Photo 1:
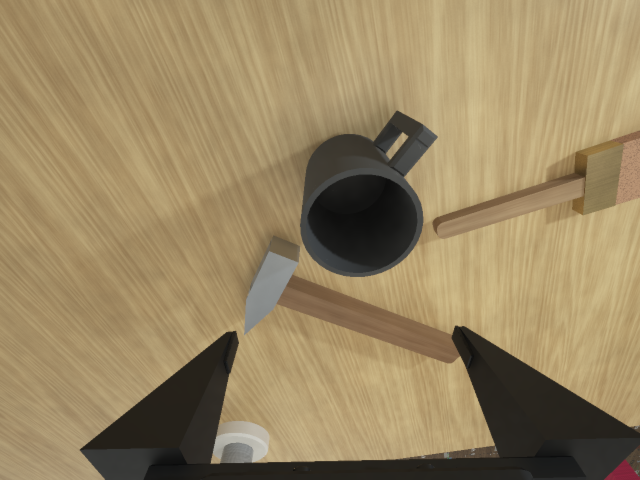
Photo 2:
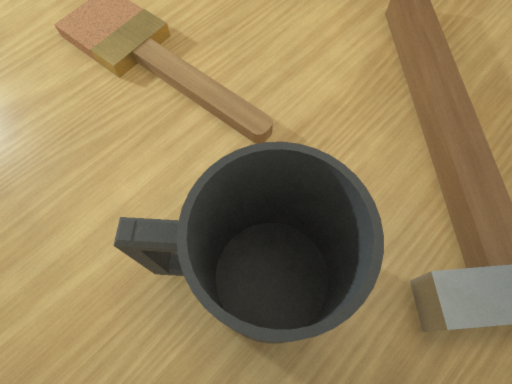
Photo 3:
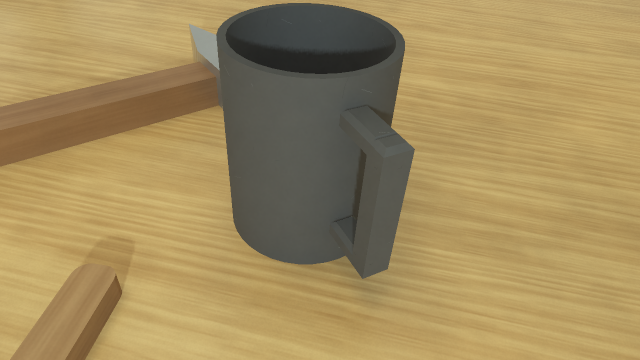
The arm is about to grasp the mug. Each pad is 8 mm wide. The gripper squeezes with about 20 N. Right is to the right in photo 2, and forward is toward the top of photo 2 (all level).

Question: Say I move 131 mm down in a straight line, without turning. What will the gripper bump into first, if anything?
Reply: The mug
